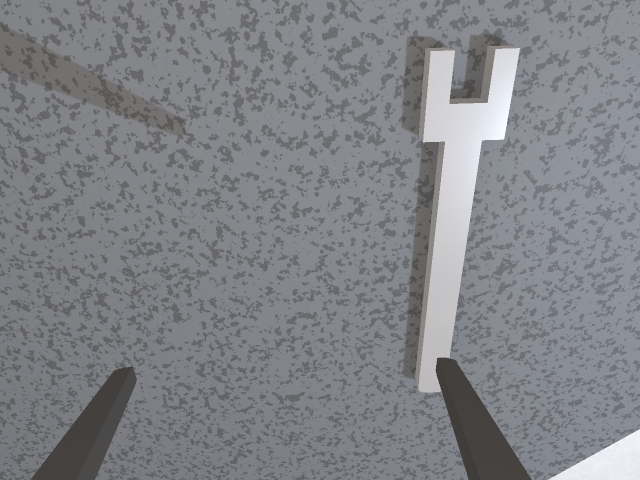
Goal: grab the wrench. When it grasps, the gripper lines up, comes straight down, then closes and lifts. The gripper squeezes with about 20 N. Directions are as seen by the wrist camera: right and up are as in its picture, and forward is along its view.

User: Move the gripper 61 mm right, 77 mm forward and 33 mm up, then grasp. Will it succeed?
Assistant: Yes.
